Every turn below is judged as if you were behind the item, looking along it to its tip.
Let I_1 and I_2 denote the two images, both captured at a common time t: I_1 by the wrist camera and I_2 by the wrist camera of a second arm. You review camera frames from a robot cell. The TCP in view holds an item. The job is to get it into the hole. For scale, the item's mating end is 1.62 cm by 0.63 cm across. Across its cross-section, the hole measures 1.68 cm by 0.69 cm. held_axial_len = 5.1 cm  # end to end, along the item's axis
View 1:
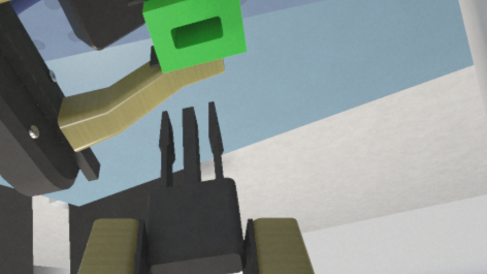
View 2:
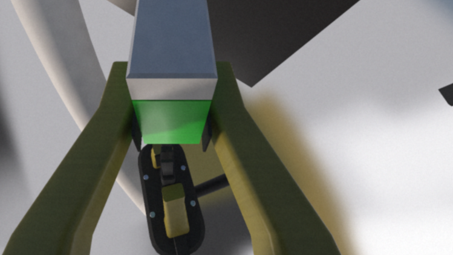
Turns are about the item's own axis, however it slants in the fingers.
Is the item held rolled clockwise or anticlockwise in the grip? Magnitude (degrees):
anticlockwise, 11°
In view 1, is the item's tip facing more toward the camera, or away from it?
away
